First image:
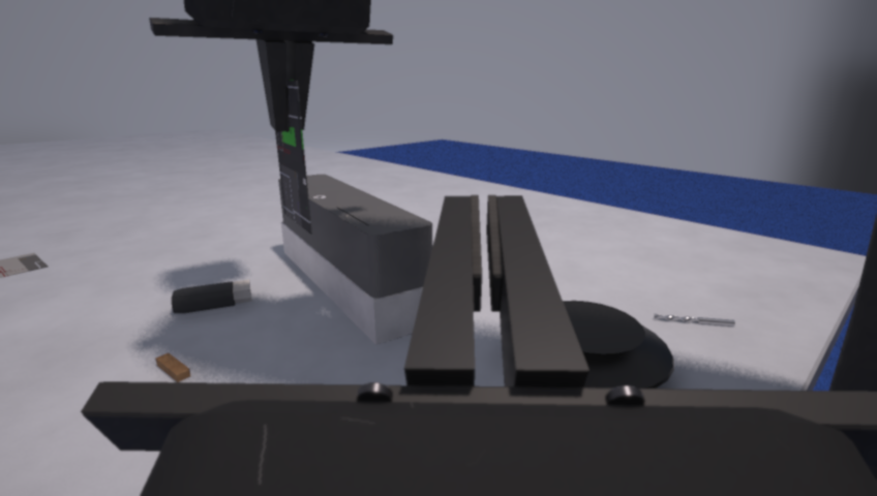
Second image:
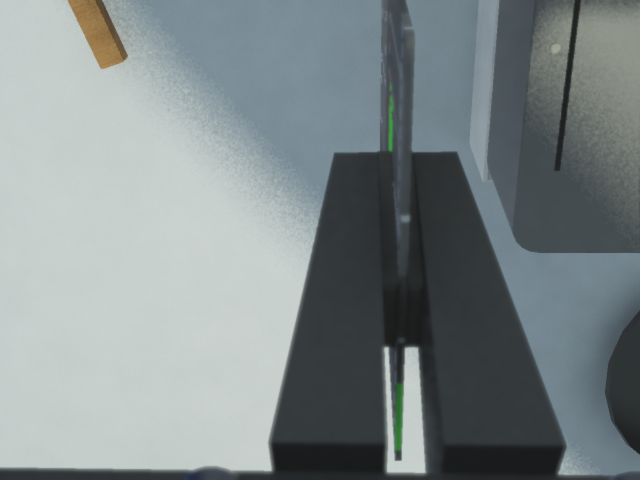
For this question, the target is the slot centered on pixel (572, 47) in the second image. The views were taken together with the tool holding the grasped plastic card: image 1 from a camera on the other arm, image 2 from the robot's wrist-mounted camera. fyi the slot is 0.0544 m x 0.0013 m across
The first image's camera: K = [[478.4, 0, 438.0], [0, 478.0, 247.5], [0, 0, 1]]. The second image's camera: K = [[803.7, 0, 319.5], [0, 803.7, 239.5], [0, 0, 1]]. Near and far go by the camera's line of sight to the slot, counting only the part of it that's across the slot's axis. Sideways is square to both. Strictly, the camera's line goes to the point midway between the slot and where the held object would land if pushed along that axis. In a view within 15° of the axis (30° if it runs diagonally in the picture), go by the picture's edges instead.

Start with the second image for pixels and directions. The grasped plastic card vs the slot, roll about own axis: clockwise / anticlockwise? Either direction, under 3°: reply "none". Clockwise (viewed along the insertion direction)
none
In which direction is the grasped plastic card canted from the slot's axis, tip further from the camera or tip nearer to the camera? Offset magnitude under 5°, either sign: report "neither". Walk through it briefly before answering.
If it were straight, the grasped plastic card would be seen about 16° from end-on
It's seen about 16° from end-on
Its back end leans 16 - 16 = 0°
Answer: neither
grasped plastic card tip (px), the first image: (297, 223)
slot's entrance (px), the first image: (351, 215)
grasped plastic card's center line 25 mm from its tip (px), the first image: (293, 184)
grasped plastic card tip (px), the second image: (383, 68)
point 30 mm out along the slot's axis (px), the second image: (613, 91)
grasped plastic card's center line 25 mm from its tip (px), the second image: (386, 106)
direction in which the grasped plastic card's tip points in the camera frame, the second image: [0.04, -0.46, 0.89]
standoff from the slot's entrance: 1.8 mm
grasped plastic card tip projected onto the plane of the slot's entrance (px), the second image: (382, 66)
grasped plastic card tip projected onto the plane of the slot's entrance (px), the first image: (297, 226)
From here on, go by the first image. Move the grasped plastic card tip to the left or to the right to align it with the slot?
right
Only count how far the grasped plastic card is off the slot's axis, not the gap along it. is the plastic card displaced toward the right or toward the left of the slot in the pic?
toward the left
